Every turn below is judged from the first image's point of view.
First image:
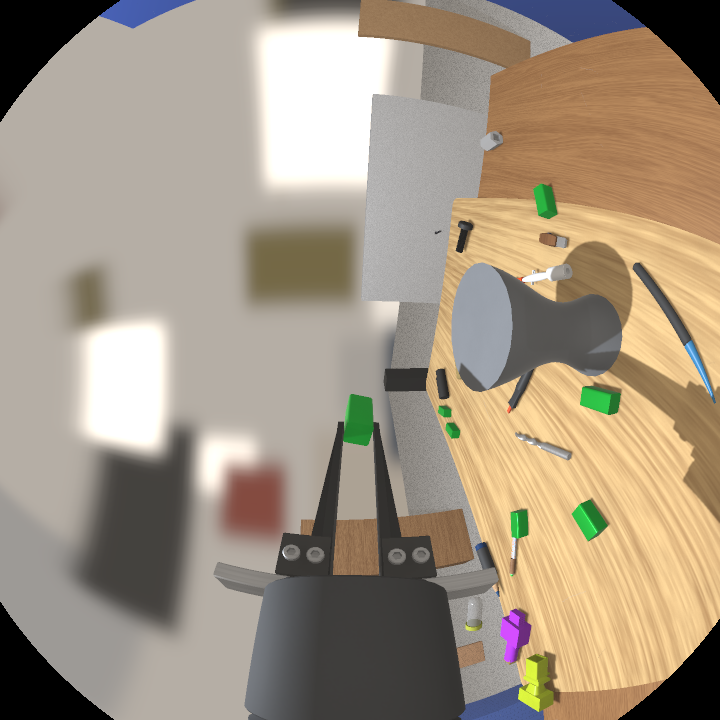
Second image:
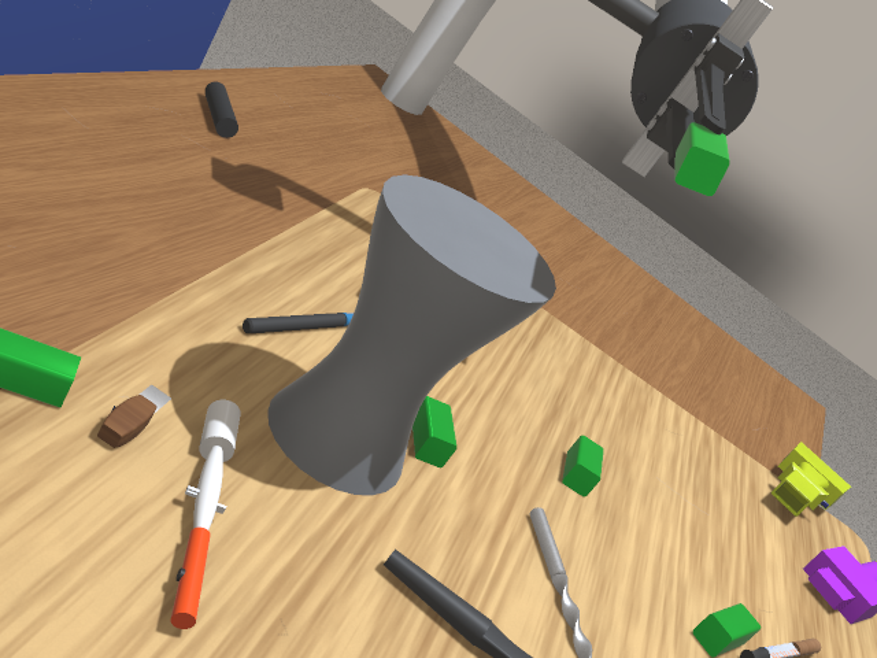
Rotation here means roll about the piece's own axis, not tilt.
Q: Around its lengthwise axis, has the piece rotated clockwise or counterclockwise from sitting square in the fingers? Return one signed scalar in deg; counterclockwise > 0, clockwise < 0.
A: -12
